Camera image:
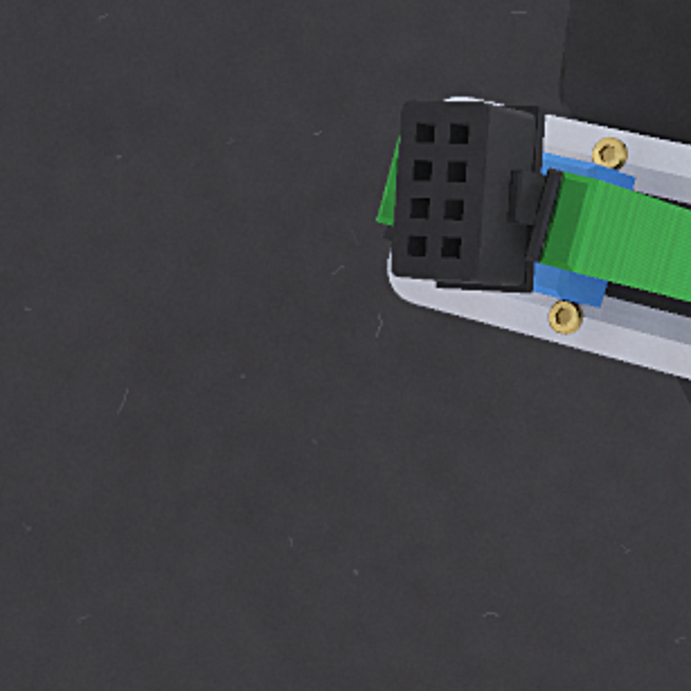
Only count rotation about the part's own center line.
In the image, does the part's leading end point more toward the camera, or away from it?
Toward

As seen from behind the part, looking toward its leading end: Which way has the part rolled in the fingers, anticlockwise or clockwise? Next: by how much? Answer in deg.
Clockwise, 11°
